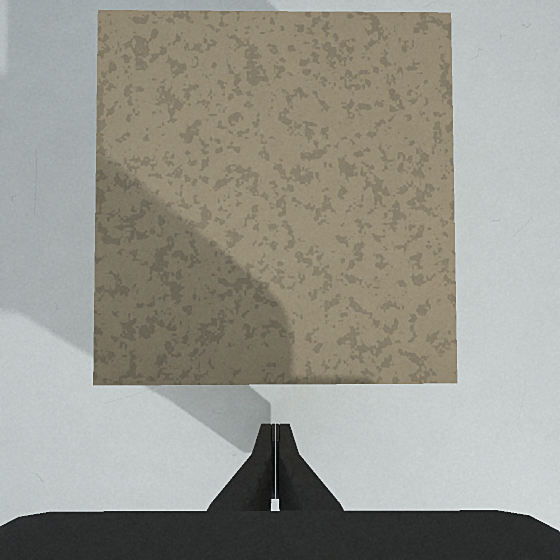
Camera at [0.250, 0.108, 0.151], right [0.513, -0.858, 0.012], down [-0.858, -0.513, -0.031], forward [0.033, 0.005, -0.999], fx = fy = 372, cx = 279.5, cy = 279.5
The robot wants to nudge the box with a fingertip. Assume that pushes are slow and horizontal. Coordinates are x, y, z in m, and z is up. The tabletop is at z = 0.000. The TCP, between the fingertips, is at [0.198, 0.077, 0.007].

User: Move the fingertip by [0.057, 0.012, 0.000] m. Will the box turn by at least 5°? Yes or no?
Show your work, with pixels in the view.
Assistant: The push goes from [275, 449] to [324, 306].
In the view, it goes mostly up.
The center of mass is at [275, 216]. Projected to the push's height, it's at [275, 227].
The push's line passes right of the center of mass.
Pushing up, right of the center of mass, turns it counterclockwise.
Answer: Yes

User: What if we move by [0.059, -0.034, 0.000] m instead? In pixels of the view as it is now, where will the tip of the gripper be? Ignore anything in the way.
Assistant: [428, 360]
